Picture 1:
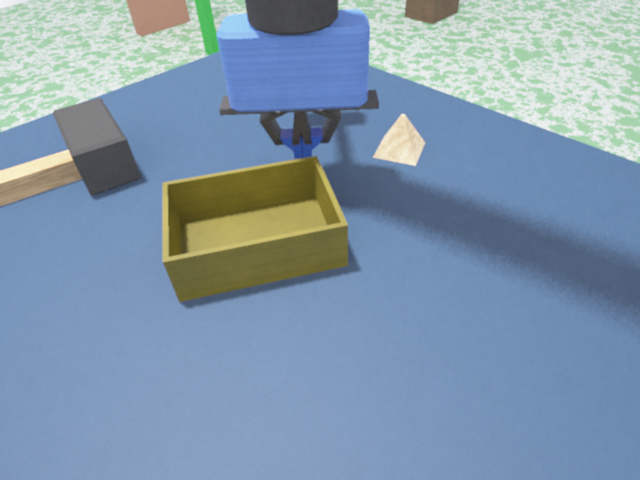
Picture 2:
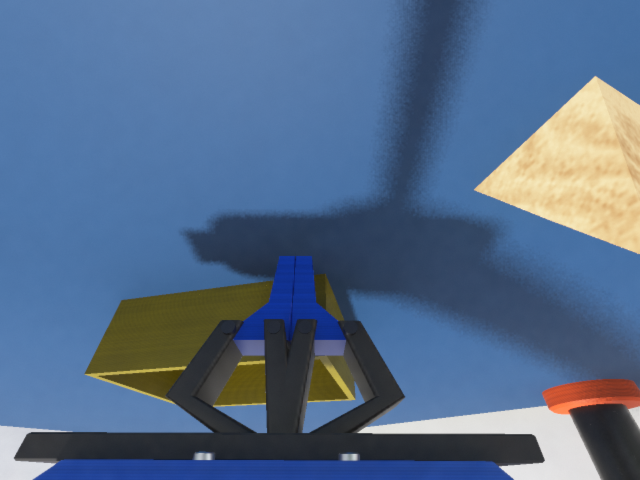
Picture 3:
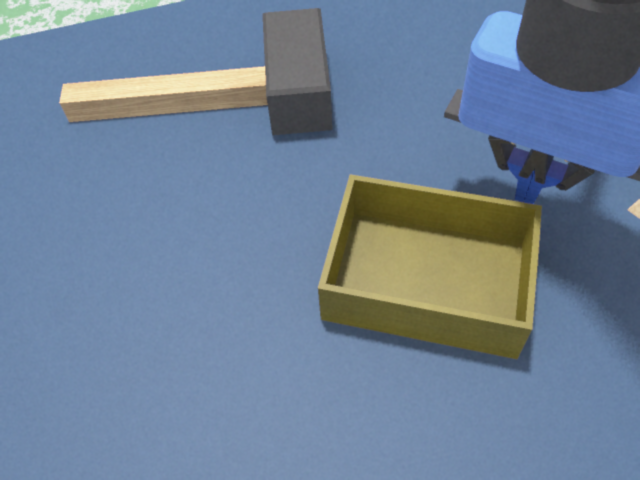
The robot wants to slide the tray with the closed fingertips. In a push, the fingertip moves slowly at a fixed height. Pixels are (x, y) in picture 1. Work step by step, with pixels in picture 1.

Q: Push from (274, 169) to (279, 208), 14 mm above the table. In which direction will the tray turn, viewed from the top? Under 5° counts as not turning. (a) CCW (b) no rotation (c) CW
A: Center of mass: (254, 228)
Looking along the push, its line passes 22 mm left of the center of mass.
Pushing on the left turns it clockwise.
Answer: c
